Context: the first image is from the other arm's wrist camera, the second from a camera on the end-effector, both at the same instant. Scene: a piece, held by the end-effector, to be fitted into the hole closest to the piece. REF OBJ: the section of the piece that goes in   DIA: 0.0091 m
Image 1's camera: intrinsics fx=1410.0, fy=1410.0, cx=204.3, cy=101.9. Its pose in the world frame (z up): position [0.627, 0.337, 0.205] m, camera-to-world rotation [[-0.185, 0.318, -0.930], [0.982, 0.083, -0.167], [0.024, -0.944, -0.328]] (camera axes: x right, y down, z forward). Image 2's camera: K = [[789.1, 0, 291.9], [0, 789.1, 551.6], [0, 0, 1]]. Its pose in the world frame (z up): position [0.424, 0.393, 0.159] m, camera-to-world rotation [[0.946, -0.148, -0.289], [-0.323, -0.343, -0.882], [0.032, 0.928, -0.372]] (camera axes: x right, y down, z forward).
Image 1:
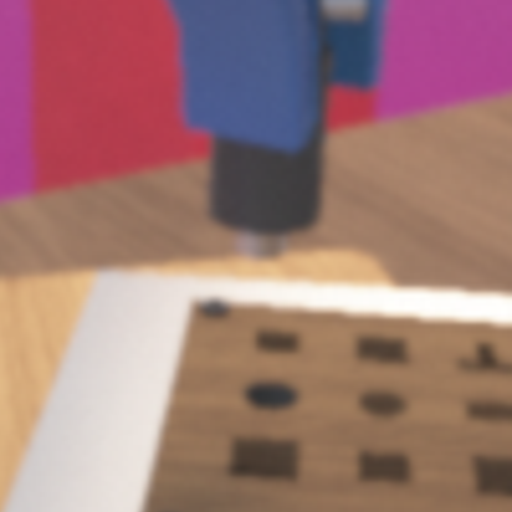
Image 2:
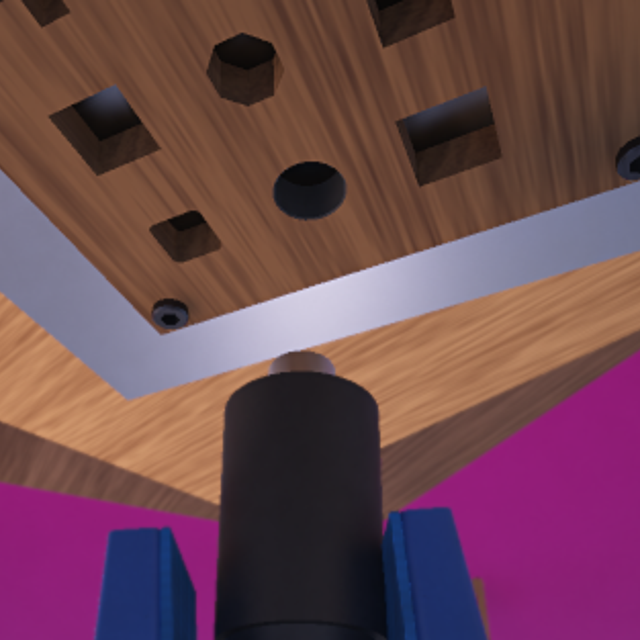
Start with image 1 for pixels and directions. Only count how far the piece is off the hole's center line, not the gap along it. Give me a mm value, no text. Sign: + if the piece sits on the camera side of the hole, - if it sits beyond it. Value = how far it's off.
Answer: -3.7
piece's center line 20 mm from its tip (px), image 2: (301, 503)
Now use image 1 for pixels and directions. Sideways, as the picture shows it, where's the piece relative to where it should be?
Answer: Too far left
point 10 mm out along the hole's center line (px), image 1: (273, 347)
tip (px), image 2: (301, 369)
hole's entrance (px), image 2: (309, 192)
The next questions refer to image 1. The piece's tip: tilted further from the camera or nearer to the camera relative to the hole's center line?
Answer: nearer
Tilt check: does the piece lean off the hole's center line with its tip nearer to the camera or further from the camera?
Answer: nearer
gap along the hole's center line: 27.3 mm
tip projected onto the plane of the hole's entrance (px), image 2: (295, 215)
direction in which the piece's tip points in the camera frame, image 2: [0.01, -0.93, 0.37]
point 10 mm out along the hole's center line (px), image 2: (312, 246)
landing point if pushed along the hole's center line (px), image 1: (256, 384)
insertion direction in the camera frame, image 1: [-0.02, 0.94, 0.33]
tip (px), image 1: (261, 251)
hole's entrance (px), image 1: (271, 395)
